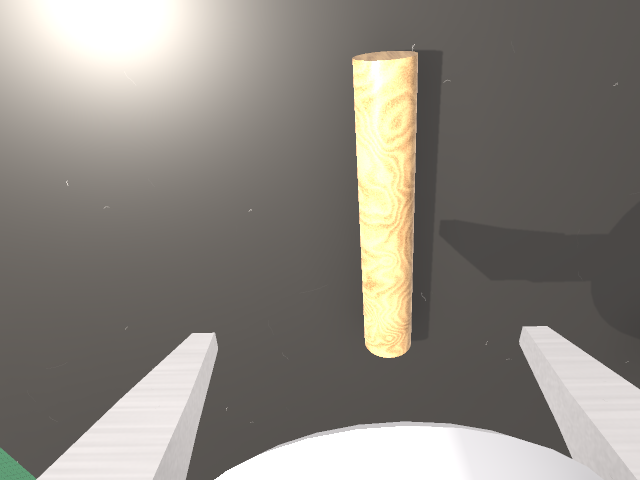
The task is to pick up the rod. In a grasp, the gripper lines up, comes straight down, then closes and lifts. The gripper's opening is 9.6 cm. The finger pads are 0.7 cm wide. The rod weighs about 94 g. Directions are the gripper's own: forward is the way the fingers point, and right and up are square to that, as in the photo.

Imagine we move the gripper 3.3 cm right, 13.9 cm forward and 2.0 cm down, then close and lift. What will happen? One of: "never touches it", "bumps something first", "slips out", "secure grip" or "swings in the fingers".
secure grip

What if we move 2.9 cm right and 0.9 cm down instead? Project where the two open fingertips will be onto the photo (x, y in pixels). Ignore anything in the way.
(308, 358) and (606, 353)

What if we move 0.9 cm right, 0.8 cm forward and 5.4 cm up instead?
(225, 171) and (582, 160)

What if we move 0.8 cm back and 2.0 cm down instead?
(220, 404) and (518, 399)

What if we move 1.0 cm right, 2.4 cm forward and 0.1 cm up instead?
(256, 292) and (523, 286)

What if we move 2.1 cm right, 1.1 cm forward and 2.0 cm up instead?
(280, 267) and (589, 259)

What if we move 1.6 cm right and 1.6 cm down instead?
(269, 374) and (559, 369)
